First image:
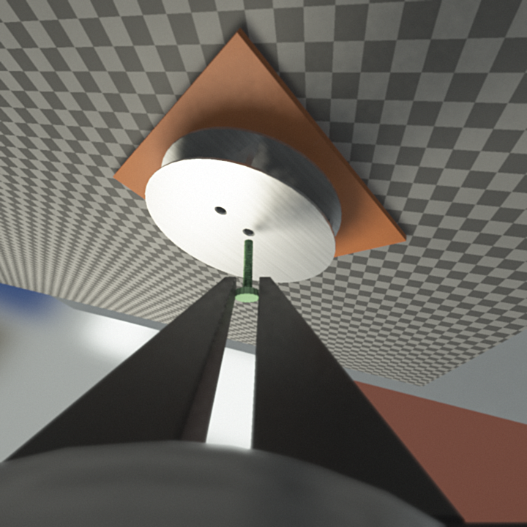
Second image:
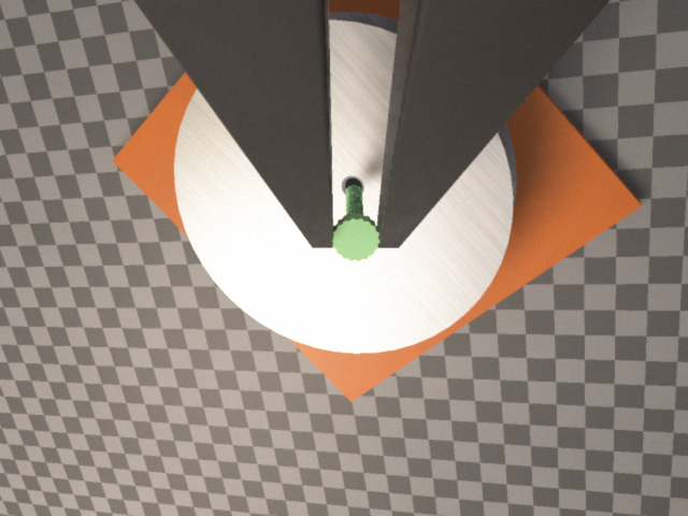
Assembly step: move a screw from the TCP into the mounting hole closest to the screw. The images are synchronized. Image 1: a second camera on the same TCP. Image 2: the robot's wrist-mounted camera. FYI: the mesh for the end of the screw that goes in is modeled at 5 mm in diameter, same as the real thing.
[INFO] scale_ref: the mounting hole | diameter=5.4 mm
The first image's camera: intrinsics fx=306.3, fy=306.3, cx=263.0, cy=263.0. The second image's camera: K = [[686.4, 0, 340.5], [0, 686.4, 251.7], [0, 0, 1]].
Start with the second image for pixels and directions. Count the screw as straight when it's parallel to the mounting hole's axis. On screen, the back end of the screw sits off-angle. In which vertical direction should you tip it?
Up
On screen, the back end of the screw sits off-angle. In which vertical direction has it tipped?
Down
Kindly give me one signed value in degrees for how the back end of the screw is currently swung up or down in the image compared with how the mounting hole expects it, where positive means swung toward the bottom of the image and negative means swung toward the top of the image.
+2°
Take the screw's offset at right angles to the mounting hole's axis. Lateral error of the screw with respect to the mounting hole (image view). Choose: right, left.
Right
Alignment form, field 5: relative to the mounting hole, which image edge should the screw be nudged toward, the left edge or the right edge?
Left edge
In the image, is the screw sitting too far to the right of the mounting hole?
Yes
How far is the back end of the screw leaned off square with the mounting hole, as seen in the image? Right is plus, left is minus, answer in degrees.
16°
